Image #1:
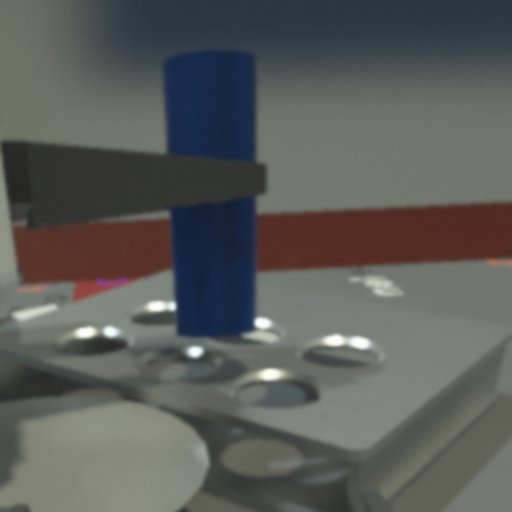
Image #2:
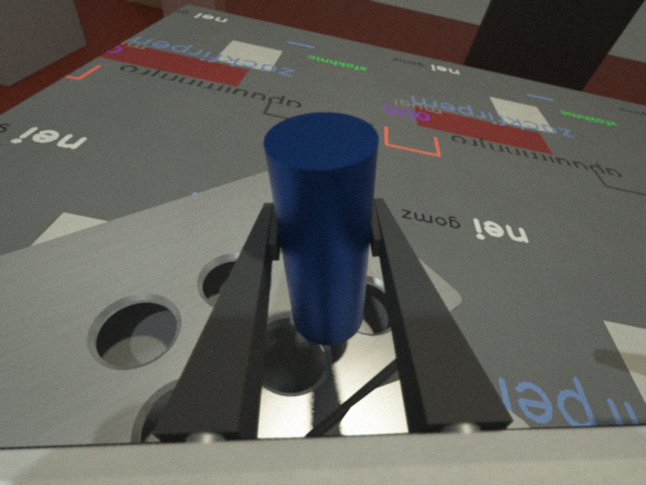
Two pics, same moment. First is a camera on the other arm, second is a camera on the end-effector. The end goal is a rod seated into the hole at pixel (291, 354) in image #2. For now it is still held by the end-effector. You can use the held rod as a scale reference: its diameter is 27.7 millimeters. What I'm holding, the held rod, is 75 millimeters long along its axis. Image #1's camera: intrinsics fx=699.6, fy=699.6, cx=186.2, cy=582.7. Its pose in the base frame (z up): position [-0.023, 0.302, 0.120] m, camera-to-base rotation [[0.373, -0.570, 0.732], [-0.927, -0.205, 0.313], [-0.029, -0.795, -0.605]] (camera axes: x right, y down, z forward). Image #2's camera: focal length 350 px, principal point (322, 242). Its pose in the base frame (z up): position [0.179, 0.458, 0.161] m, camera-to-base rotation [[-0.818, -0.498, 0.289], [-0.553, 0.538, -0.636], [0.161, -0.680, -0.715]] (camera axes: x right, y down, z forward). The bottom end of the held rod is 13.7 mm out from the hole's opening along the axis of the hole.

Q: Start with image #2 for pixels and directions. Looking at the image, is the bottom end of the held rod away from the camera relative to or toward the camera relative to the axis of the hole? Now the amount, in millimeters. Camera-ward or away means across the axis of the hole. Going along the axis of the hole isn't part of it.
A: Away, 13.7 mm
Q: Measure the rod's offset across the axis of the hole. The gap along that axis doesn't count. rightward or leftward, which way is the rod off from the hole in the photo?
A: rightward
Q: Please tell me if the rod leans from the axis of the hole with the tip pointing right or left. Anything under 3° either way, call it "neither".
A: Right
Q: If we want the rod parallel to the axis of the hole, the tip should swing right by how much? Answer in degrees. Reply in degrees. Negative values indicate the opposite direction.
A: -11.2
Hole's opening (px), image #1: (177, 363)
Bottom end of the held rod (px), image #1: (216, 332)
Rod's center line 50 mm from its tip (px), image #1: (211, 161)
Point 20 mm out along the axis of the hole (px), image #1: (175, 306)
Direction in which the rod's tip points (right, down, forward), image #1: [0.05, 0.90, 0.44]
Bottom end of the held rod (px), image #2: (327, 313)
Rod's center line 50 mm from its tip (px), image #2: (324, 216)
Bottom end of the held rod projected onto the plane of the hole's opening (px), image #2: (322, 330)
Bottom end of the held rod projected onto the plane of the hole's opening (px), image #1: (216, 371)
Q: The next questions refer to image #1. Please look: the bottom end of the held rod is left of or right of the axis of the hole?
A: Right
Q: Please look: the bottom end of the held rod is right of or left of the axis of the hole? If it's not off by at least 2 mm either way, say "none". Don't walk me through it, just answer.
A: Right
